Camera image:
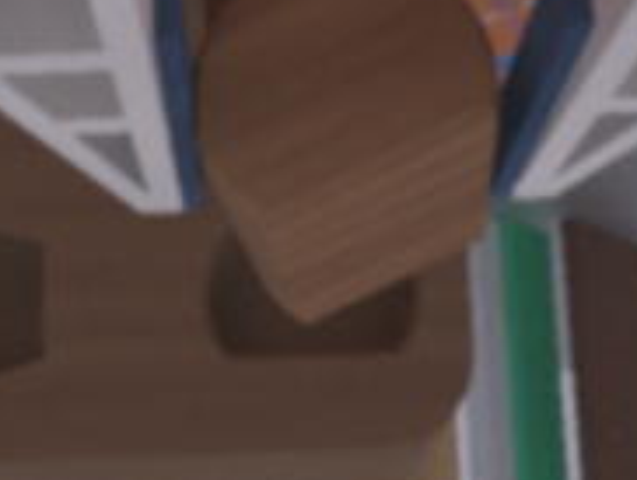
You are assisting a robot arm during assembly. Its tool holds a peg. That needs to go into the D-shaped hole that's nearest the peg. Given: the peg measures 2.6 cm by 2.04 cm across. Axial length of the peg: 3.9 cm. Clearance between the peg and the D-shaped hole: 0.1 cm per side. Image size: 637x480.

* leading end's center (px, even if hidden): (366, 225)
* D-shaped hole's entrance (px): (310, 290)
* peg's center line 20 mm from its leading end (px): (354, 164)
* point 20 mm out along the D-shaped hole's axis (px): (315, 243)
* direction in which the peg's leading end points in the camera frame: [0.15, 0.15, 0.98]
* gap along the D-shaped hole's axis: 31.2 mm
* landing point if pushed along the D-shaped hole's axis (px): (350, 301)
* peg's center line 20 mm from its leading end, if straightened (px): (380, 158)

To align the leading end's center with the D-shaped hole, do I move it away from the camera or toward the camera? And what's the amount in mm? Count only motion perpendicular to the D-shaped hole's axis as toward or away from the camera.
away, 0.7 mm

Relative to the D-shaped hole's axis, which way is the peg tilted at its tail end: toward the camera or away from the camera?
toward

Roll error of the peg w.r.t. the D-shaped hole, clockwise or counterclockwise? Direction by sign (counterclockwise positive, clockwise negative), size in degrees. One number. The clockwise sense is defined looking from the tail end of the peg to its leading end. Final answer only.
23

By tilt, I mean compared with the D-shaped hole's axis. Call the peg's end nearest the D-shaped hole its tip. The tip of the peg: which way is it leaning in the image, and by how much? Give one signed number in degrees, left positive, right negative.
-7°

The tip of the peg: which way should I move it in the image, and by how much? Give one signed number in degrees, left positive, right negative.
7°
